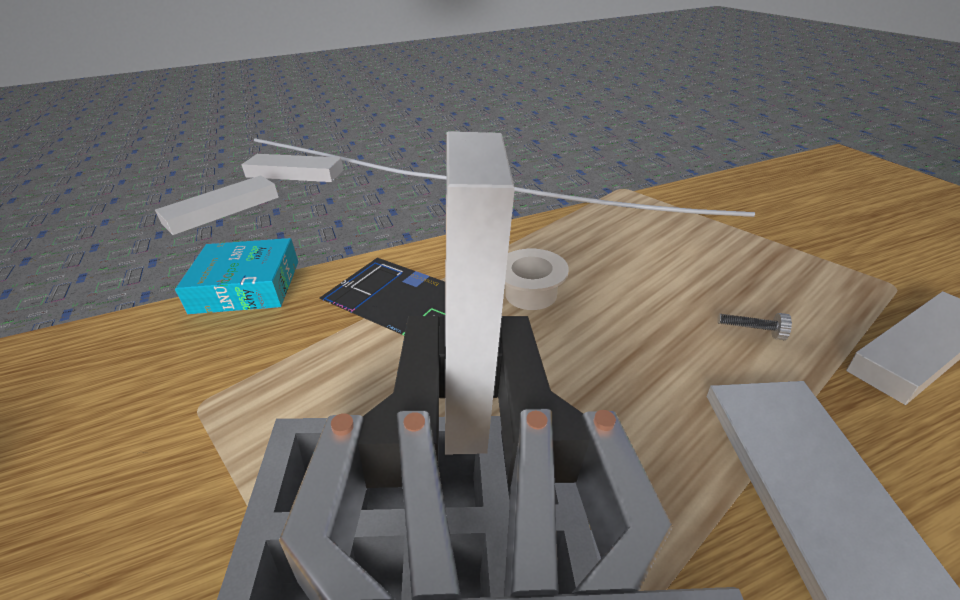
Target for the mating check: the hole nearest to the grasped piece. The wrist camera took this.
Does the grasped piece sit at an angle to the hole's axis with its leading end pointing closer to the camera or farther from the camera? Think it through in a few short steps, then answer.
If it were straight, the grasped piece would be seen about 40° from end-on
It's seen about 37° from end-on
Its tail end leans 40 - 37 = 3° closer to the camera, so its leading end points farther from the camera
=> farther
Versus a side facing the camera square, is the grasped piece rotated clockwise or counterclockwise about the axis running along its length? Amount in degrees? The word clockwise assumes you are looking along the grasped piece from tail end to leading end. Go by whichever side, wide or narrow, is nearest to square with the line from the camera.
counterclockwise, 4°
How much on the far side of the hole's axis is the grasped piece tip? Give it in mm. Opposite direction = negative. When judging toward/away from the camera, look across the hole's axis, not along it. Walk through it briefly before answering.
Leading end at (464, 418), hole at (457, 466)
Gap along the axis ≈ 23.5 mm
Pushed straight in, it lands at (461, 462)
Its miss has a component of 4.8 px farther from the camera
Scale that way ≈ 2.48 px/mm
Offset = 4.8 / 2.48 = 1.9 mm
=> 1.9
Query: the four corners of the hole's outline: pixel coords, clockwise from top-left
(434, 431), (477, 430), (483, 506), (433, 508)
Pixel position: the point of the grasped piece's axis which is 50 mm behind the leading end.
(470, 298)
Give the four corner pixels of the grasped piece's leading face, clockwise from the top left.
(445, 387), (480, 386), (485, 453), (446, 453)
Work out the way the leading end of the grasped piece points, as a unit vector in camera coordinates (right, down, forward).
[-0.05, 0.77, 0.64]
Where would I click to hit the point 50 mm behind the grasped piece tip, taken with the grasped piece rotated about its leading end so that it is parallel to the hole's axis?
(473, 293)
